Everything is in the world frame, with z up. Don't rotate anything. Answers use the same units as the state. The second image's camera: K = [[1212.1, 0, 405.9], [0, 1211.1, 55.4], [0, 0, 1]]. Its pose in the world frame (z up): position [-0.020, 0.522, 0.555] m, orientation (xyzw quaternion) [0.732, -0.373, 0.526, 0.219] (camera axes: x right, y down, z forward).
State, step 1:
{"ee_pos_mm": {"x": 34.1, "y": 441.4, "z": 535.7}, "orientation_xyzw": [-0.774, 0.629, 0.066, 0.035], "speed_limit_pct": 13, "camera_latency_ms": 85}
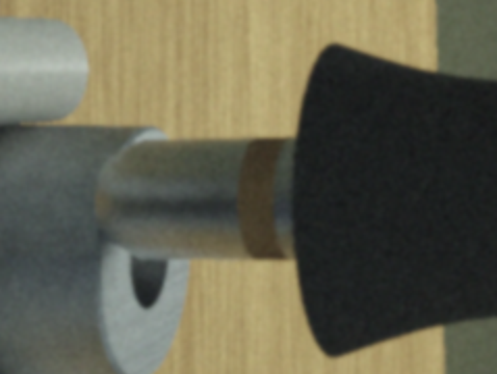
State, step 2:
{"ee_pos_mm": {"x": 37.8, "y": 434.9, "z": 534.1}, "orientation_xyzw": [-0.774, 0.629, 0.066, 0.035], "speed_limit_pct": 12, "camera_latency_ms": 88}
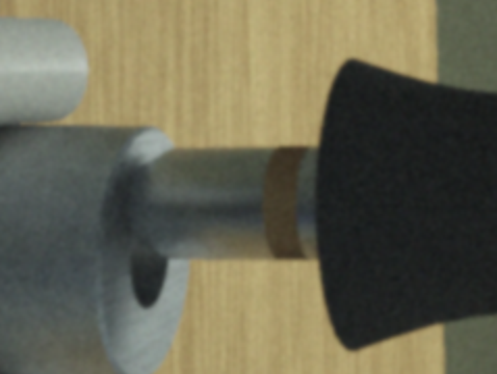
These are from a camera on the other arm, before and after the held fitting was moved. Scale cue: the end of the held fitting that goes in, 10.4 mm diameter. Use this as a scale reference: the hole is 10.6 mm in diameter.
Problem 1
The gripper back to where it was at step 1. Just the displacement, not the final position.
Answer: {"x": -3.7, "y": 6.5, "z": 1.6}
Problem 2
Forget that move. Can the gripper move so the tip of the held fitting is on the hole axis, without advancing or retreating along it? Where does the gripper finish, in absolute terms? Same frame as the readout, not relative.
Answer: {"x": 35.3, "y": 430.2, "z": 533.3}
